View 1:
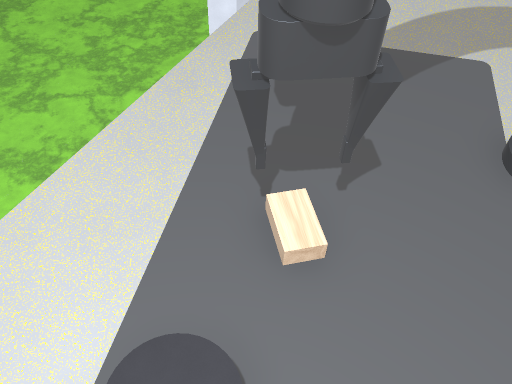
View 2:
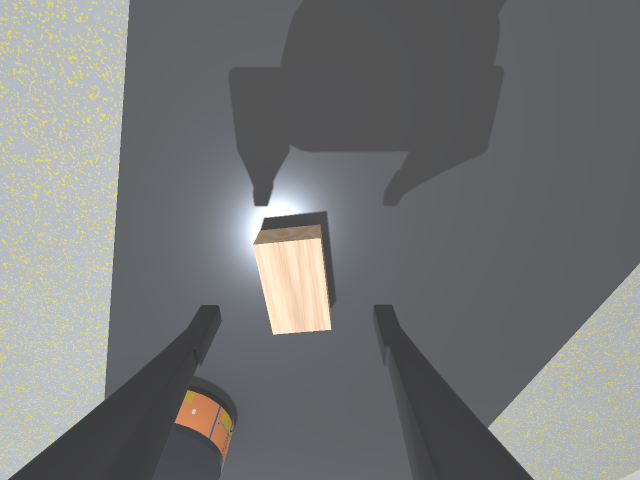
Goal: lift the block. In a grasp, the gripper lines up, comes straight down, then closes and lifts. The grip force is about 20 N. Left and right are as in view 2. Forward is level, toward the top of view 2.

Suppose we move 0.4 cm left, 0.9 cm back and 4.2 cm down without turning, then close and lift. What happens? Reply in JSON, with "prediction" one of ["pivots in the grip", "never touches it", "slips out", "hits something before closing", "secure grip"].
{"prediction": "never touches it"}

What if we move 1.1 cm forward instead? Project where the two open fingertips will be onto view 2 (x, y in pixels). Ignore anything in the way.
[217, 291] and [375, 290]
